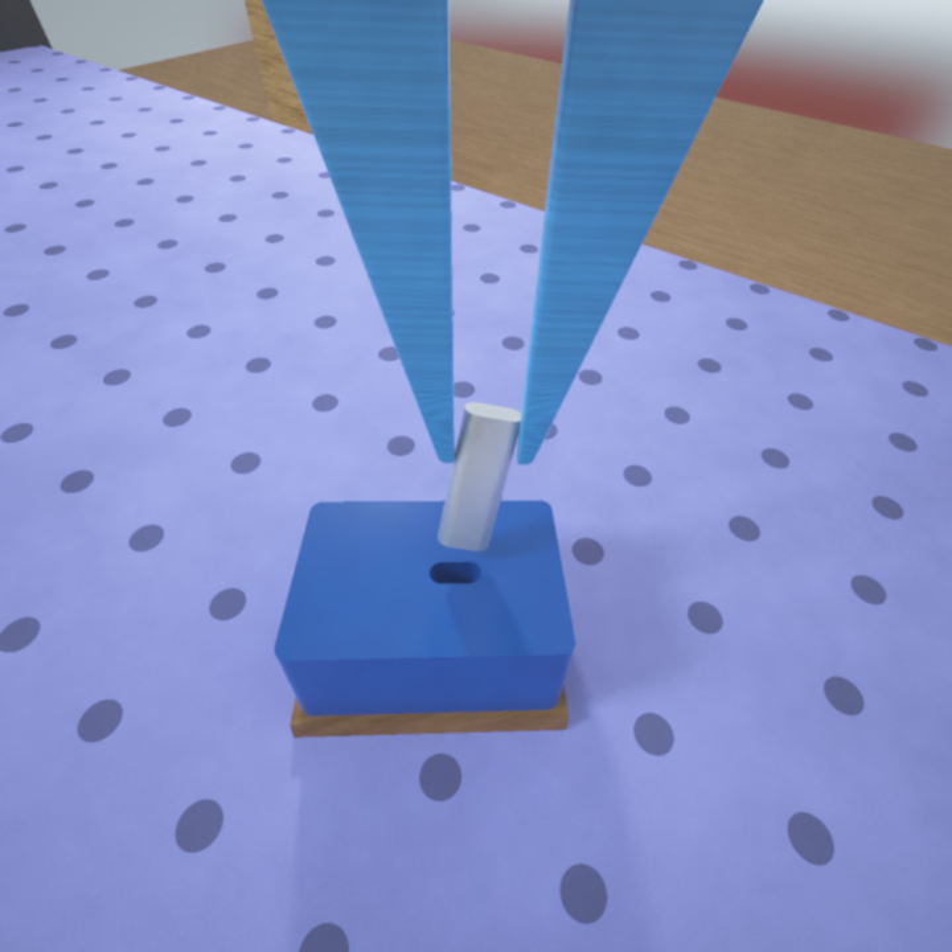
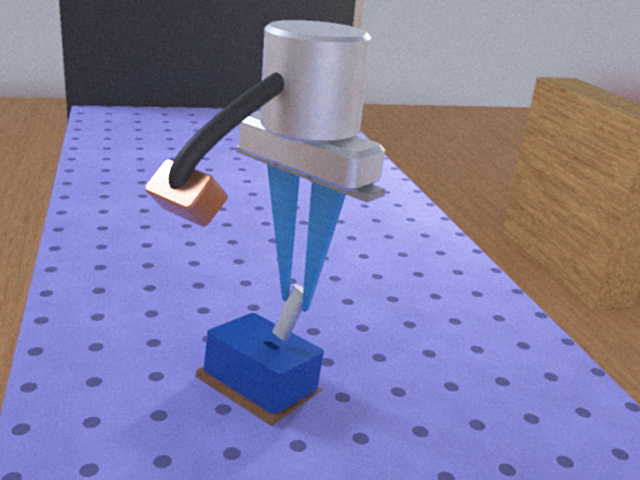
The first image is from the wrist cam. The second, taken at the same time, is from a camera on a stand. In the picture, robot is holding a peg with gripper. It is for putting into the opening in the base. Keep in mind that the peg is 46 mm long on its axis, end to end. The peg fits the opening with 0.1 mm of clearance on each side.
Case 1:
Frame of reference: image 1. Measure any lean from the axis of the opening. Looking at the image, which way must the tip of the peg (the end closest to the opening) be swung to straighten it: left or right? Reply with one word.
right

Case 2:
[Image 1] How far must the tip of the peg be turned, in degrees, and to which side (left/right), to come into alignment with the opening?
10 degrees, right

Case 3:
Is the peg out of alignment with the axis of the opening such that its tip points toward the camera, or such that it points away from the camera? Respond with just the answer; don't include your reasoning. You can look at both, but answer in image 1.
toward

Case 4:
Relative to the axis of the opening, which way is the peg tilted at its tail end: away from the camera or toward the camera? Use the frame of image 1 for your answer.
away

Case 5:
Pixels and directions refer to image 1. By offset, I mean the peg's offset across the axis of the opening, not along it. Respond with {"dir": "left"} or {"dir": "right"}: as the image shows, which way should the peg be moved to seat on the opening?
{"dir": "left"}

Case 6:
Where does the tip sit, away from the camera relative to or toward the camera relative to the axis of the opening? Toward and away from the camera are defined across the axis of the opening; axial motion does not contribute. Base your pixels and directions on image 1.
away

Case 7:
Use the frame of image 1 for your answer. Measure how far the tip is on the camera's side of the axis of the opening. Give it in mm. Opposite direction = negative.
-6
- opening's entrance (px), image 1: [455, 572]
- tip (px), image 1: [463, 540]
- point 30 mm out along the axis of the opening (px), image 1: [454, 509]
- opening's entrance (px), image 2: [271, 345]
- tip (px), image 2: [280, 335]
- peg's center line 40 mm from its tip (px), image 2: [299, 295]
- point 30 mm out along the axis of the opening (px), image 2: [276, 313]
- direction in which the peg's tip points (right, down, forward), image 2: [-0.41, 0.87, 0.27]
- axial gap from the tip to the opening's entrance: 8 mm
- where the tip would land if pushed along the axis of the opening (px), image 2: [278, 344]
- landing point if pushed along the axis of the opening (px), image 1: [463, 556]
